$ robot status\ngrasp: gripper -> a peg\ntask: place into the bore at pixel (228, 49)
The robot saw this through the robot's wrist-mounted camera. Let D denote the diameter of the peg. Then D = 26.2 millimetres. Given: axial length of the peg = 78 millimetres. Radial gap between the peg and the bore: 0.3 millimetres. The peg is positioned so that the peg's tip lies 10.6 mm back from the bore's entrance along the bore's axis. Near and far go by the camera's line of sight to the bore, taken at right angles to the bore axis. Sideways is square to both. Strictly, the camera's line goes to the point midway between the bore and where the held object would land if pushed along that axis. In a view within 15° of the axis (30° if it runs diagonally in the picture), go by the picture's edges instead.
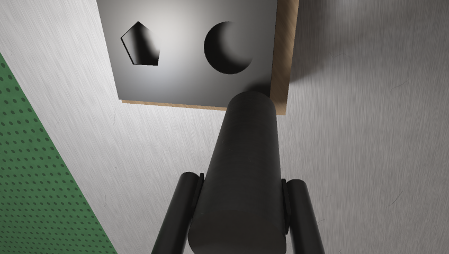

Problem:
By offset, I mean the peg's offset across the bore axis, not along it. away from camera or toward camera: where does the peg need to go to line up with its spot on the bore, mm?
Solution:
toward camera, 23.8 mm

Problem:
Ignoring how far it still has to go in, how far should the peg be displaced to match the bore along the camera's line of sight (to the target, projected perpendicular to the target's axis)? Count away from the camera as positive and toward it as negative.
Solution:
-23.8 mm

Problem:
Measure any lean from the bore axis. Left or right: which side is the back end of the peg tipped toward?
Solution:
Right

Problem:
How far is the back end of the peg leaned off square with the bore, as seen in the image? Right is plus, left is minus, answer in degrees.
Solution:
3°

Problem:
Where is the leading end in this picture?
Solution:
[250, 114]

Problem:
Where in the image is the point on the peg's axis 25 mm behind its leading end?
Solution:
[248, 138]

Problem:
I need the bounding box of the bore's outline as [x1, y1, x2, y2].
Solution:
[203, 21, 254, 74]

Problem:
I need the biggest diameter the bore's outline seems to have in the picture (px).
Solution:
53 px

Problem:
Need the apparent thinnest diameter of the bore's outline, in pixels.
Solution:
50 px

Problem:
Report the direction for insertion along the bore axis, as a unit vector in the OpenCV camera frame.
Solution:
[0.19, -0.48, 0.86]

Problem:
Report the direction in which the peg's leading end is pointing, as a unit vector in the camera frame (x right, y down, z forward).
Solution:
[0.14, -0.49, 0.86]

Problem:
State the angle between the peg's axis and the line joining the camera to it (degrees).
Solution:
26°

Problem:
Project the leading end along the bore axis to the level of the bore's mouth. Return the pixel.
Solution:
[252, 105]

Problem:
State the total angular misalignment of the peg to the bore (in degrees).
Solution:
3°

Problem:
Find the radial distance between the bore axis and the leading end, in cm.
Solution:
3.40 cm
